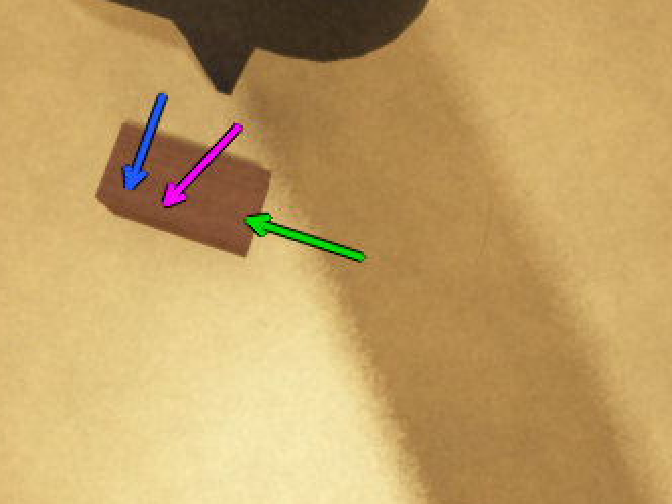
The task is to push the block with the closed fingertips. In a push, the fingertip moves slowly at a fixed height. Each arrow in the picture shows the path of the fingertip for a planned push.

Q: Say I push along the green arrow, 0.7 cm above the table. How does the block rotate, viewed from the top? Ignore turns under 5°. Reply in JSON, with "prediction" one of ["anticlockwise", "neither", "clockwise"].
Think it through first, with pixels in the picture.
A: The push goes from (361, 257) to (249, 220).
In the picture, it goes mostly left.
The center of mass is at (187, 194). Projected to the push's height, it's at (190, 199).
The push's line passes through the center of mass.
Pushing left, through the center of mass, slides it with almost no turn.
Answer: {"prediction": "neither"}
